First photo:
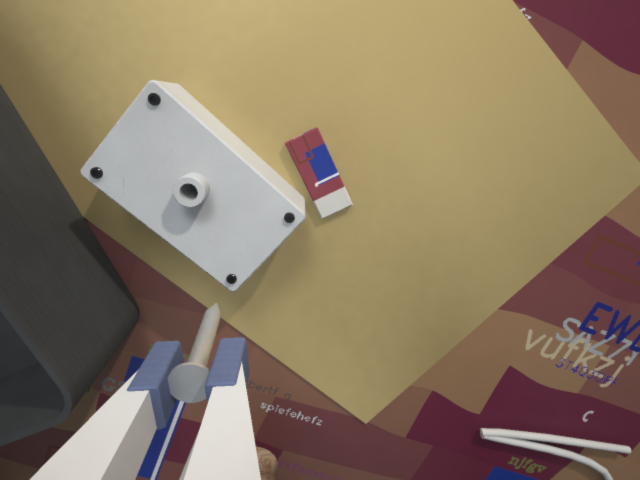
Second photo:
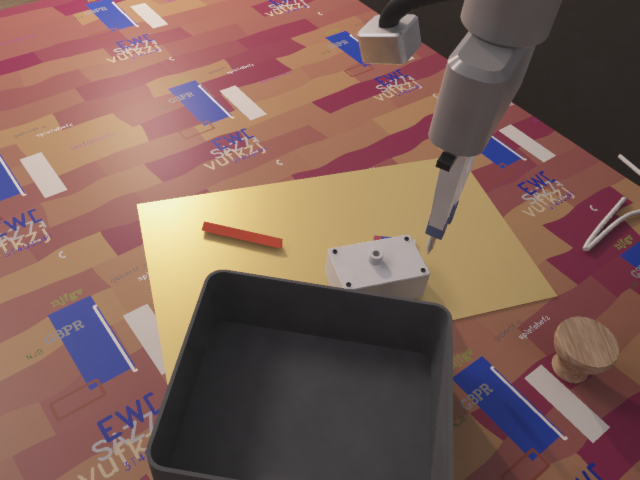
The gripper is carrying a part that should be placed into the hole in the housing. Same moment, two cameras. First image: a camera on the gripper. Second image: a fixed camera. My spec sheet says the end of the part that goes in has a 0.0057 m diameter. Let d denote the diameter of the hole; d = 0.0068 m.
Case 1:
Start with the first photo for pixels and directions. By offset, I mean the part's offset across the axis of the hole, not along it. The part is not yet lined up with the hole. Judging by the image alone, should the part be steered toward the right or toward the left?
Toward the left
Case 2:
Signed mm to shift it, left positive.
10 mm
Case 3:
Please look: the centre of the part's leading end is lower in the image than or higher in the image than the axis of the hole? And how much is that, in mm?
40 mm lower
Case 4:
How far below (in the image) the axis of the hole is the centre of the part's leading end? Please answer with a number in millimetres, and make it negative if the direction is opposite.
40
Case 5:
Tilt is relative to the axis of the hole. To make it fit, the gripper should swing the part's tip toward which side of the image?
Right
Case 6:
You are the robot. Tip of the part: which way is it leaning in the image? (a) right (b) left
b
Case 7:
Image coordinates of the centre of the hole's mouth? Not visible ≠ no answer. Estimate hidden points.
(188, 192)
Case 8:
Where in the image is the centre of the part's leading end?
(216, 303)
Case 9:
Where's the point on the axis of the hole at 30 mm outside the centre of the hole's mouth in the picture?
(163, 212)
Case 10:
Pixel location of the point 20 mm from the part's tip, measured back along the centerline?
(207, 331)
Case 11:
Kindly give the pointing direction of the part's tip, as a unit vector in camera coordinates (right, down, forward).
[-0.10, -0.32, 0.94]
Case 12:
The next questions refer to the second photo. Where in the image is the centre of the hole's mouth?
(376, 253)
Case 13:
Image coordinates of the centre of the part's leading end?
(427, 254)
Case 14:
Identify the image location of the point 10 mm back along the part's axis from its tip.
(430, 245)
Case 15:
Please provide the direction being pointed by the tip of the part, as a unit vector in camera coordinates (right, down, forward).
[-0.10, 0.70, 0.70]
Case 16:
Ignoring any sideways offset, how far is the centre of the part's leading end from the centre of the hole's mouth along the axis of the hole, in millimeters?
15 mm
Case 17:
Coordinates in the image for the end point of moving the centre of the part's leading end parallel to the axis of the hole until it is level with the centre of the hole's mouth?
(424, 265)
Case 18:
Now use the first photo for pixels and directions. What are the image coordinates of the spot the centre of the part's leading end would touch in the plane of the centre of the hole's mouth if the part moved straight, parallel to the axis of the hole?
(223, 287)
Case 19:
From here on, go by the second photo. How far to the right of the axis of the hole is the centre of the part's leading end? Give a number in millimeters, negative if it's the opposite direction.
41
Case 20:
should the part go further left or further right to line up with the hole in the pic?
further left
